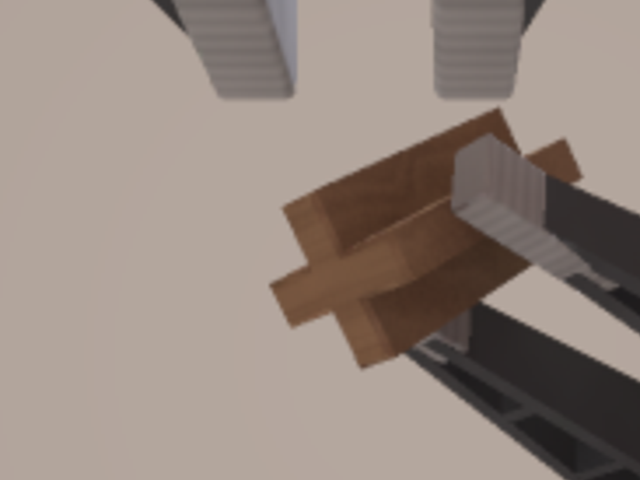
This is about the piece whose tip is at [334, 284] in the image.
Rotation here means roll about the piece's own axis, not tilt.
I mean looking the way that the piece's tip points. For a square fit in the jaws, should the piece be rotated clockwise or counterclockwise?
clockwise
